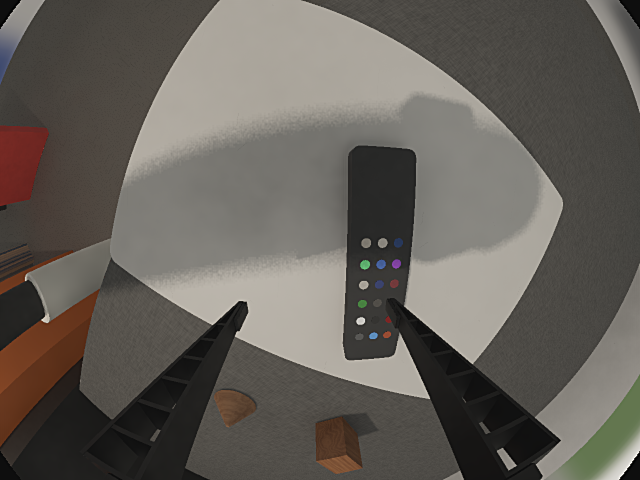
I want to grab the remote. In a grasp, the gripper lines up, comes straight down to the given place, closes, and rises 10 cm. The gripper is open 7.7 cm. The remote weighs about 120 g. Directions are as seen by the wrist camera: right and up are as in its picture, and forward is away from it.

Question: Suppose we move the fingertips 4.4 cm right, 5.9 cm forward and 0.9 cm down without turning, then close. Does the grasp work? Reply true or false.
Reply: true
